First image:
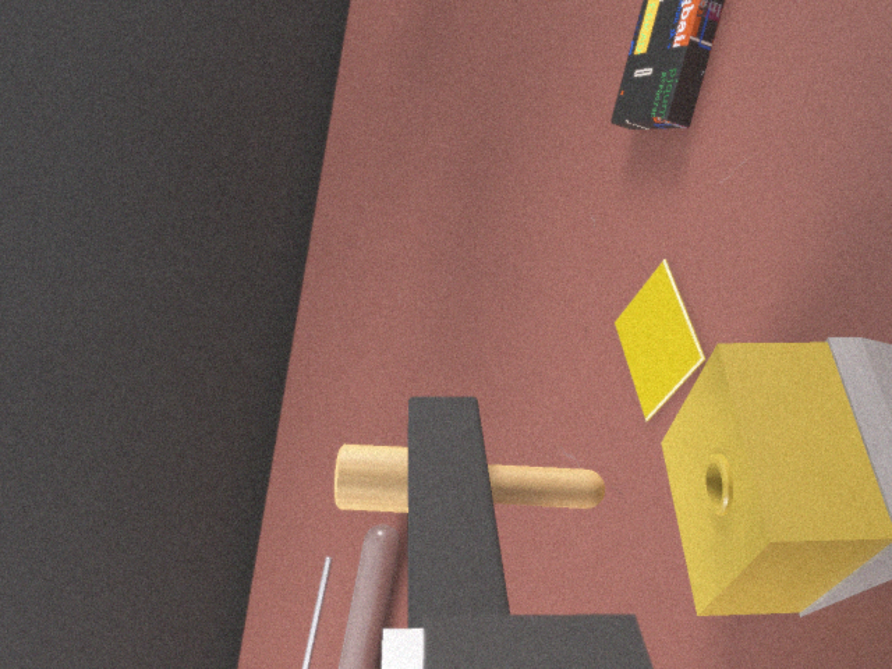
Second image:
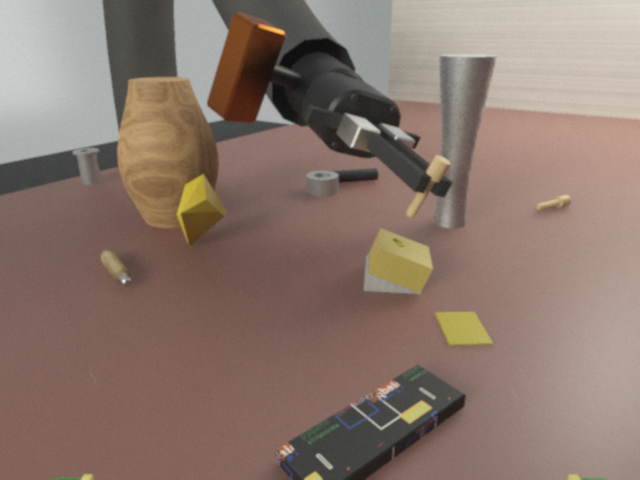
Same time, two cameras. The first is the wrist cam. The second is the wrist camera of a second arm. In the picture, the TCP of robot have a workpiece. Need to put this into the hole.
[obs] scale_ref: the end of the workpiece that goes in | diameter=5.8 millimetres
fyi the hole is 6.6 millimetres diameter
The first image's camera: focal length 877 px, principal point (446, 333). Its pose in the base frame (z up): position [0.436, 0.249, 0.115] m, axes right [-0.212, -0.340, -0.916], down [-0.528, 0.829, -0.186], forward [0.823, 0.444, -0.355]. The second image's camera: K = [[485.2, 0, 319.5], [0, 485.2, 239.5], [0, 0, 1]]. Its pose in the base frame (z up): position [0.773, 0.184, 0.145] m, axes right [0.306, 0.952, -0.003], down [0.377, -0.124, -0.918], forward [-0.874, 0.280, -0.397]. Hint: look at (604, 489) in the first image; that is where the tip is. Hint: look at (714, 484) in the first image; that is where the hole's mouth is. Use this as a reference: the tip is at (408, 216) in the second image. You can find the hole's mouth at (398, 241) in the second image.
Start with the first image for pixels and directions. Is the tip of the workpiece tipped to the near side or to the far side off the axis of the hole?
Near side
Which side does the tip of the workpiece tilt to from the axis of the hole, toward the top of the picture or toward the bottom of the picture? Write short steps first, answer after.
Tip at (604, 489)
30 mm back along its center line: (406, 479)
If it were straight, that would be at (405, 494)
The difference has a component of 14.7 px toward the top of the picture
At about 6.77 px/mm, that's 14.7 / 6.77 = 2.2 mm
Its back end leans asin(2.2 / 30) = 4° that way, so its tip points toward the bottom of the picture
Final answer: Down
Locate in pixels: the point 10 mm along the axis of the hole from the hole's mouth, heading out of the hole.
(650, 485)
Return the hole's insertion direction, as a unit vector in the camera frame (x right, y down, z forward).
[1.00, -0.01, 0.08]
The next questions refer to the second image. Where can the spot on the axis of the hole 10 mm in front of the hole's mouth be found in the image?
(404, 227)
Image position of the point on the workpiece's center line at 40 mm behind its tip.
(442, 160)
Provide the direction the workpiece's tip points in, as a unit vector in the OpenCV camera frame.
[-0.39, 0.77, 0.51]
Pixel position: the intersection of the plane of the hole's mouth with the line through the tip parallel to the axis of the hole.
(397, 240)
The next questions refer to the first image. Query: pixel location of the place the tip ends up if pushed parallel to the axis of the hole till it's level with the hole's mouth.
(716, 487)
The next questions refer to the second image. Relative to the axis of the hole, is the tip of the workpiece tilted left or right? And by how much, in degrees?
Left, 5°
